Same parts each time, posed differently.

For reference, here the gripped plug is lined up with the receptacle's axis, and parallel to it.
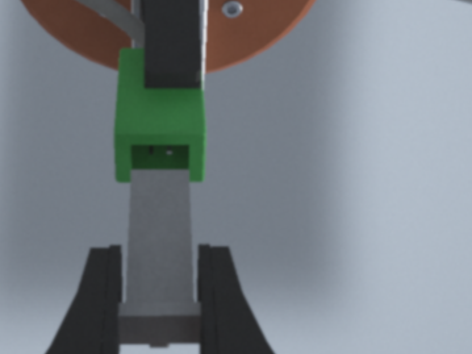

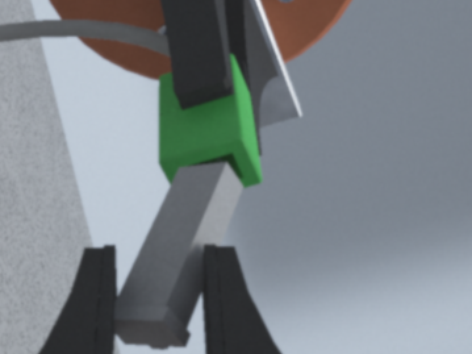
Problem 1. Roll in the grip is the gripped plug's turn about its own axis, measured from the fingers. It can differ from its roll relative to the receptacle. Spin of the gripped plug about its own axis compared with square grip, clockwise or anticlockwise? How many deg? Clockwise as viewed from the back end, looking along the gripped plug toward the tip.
33° anticlockwise
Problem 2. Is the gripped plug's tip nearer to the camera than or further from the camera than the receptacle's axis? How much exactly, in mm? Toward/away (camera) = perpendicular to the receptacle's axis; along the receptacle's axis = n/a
6 mm nearer
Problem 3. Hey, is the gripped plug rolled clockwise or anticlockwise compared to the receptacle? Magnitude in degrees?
10° anticlockwise
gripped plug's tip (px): (211, 175)
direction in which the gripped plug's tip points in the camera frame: [0.34, -0.65, 0.68]

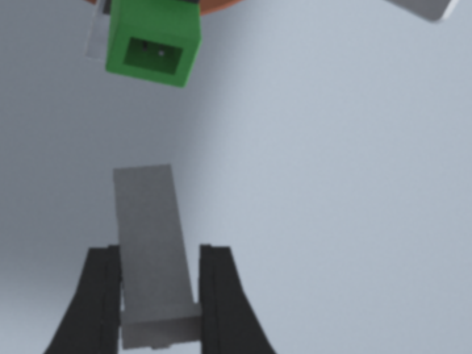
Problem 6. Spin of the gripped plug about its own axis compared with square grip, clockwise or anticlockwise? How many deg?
0°
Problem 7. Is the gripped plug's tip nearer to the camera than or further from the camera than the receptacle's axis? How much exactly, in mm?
7 mm further
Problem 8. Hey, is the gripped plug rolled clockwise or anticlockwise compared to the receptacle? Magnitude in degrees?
15° anticlockwise
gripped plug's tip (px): (141, 177)
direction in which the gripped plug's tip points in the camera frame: [-0.14, -0.62, 0.77]

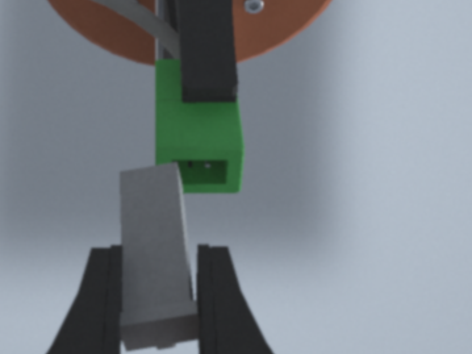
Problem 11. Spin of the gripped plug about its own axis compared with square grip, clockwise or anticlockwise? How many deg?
10° anticlockwise
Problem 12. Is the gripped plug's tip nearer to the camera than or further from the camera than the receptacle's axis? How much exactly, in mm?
7 mm nearer
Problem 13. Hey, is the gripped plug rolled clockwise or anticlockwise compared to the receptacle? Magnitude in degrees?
10° anticlockwise
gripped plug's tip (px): (151, 177)
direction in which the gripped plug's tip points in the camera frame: [-0.09, -0.62, 0.78]

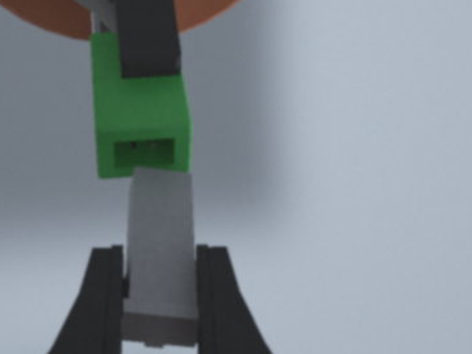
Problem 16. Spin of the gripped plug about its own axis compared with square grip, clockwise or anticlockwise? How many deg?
10° clockwise
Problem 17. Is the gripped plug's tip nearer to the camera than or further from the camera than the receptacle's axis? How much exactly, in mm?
5 mm further
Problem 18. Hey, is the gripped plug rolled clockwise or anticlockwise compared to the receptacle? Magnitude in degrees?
10° clockwise
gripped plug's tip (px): (160, 181)
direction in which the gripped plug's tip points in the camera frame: [-0.03, -0.57, 0.82]

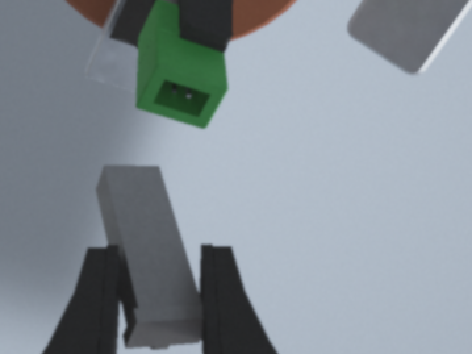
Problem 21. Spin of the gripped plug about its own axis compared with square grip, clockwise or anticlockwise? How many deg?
16° clockwise
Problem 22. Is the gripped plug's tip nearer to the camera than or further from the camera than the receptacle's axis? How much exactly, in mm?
6 mm nearer
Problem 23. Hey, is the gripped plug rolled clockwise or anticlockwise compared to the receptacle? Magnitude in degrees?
6° anticlockwise
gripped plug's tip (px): (127, 176)
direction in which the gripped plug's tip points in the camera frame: [-0.26, -0.64, 0.73]

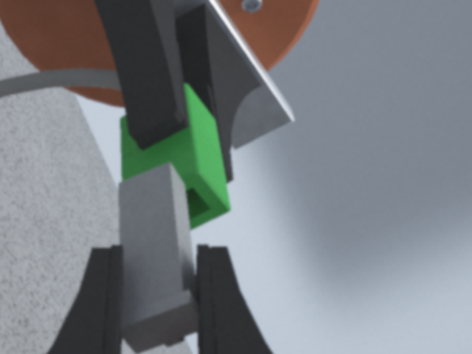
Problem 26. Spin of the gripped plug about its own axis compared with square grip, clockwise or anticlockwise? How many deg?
26° anticlockwise
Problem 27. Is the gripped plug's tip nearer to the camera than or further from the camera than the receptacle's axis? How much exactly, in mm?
8 mm nearer
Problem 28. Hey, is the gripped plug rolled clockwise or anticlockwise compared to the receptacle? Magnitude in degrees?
6° clockwise
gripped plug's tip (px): (151, 182)
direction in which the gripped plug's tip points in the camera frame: [-0.09, -0.56, 0.82]

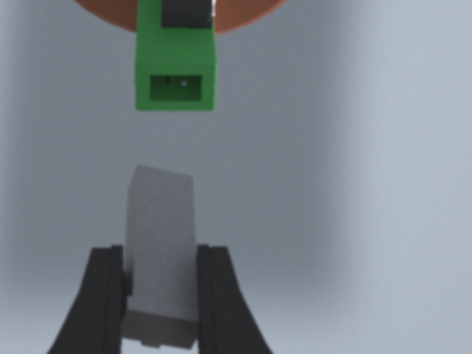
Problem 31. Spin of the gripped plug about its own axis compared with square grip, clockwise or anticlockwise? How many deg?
17° clockwise
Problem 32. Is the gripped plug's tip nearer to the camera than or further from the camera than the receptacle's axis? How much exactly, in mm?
0 mm
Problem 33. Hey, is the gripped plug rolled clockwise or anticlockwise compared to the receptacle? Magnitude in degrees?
17° clockwise
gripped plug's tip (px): (160, 181)
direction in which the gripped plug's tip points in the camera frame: [-0.03, -0.57, 0.82]
